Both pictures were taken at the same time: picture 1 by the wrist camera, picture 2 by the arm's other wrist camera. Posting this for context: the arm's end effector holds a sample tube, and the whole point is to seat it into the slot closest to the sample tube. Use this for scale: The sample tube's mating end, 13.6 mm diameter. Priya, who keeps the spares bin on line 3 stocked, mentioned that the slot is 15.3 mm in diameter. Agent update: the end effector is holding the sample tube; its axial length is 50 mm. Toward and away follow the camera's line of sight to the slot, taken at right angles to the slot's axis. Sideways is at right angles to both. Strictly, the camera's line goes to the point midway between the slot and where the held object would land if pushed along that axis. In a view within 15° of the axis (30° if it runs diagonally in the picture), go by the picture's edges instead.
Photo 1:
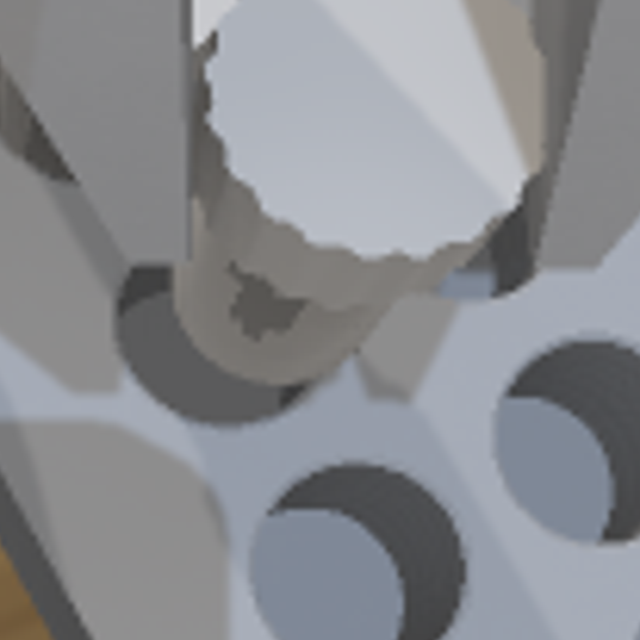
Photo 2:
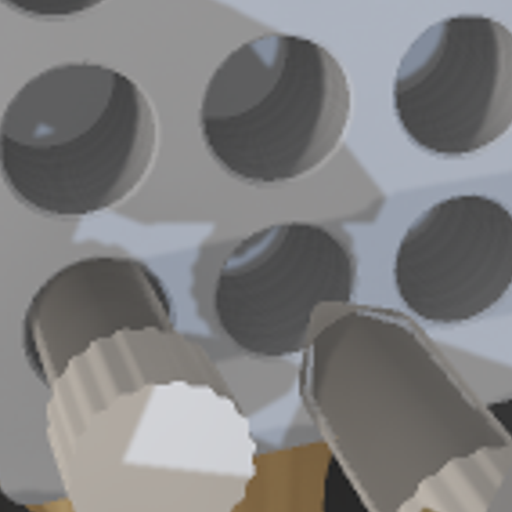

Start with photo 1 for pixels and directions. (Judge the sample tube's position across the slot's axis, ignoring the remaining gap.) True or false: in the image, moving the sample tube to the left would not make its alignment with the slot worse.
True
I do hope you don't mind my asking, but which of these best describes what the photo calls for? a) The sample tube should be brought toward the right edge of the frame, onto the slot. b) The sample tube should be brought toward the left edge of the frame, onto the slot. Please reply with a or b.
b
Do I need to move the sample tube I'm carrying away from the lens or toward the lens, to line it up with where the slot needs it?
I need to move it away from the lens.
